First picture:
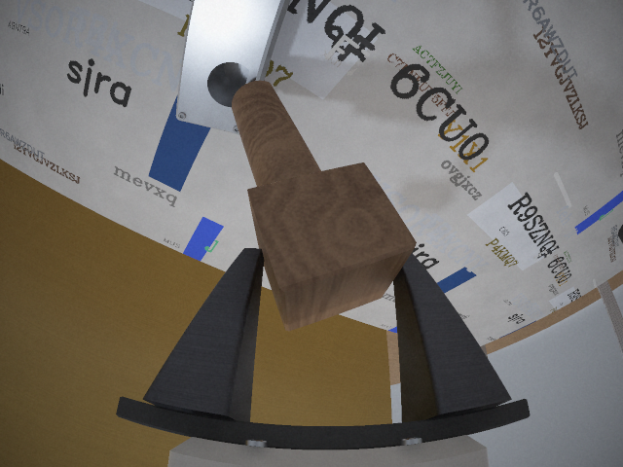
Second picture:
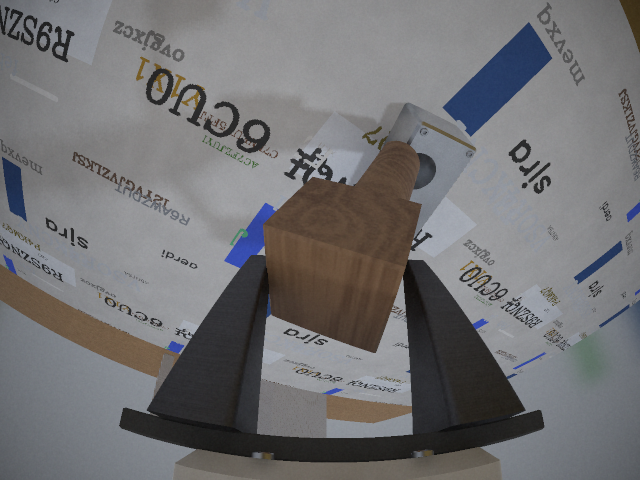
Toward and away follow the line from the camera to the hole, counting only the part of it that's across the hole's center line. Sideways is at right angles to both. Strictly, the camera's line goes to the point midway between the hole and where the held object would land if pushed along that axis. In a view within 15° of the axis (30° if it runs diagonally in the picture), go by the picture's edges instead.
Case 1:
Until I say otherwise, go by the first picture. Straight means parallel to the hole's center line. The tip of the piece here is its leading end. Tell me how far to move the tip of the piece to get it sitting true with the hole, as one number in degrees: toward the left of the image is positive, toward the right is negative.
-22.9°
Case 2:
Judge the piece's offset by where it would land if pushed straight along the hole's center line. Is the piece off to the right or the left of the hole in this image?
The right
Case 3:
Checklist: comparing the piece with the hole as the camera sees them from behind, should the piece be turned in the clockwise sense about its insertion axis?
Yes
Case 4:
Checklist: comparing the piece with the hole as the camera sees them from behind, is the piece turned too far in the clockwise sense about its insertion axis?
No
